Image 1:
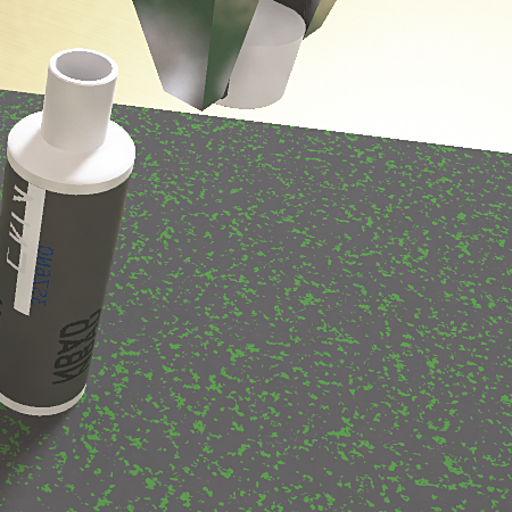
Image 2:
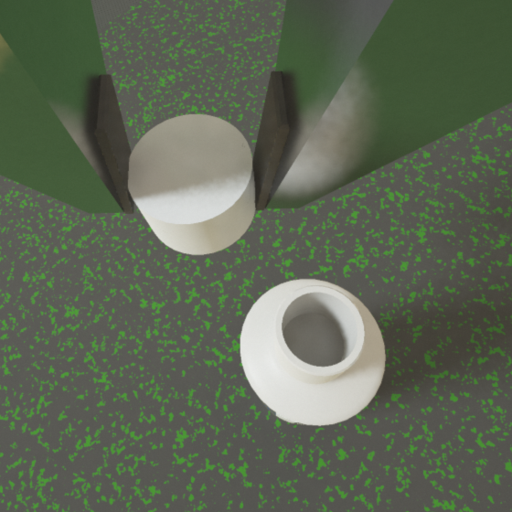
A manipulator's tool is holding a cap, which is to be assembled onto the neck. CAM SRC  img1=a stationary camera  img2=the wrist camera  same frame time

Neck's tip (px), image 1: (83, 65)
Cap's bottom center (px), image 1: (233, 81)
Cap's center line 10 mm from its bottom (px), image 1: (244, 41)
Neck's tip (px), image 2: (319, 328)
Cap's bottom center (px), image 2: (201, 203)
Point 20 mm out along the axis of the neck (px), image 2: (331, 300)
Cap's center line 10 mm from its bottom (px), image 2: (193, 180)
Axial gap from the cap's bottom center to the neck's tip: 1 mm
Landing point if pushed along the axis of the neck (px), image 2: (202, 206)
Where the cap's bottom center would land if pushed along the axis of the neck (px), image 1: (231, 86)
